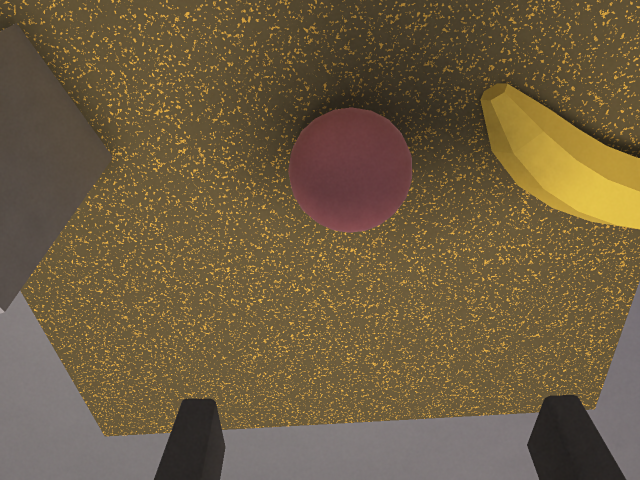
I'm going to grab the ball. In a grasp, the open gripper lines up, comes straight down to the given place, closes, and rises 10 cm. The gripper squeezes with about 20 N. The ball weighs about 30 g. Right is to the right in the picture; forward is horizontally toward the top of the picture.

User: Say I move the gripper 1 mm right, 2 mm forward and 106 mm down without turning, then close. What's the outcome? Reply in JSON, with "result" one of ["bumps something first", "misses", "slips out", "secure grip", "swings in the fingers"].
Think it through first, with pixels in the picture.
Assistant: Open fingertips: [268, 168] and [443, 166]
Their height above the table: 24 mm
Way in: clear.
The fingers overlap it by 21 mm from their tips.
Width at the pads: 45 mm
Once gripped, the pads press on it about 10° from head-on.
Weight: about 30 g
Center of mass: [350, 170], 2 mm horizontally from the middle of where it's gripped
The pads can hold that.
Answer: {"result": "secure grip"}

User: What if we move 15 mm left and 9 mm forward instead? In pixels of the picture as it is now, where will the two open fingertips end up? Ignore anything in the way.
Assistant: [139, 396] and [470, 393]

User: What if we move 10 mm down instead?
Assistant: [227, 387] and [520, 384]

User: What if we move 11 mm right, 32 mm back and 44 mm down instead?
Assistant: [289, 362] and [497, 360]

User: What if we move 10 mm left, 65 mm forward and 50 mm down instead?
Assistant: [173, 27] and [481, 22]

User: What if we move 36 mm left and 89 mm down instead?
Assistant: [157, 196] and [343, 194]

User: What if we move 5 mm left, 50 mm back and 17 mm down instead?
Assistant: [232, 475] and [455, 473]

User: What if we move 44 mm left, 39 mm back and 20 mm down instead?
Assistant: [91, 446] and [319, 444]

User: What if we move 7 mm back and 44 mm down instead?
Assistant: [248, 302] and [476, 300]
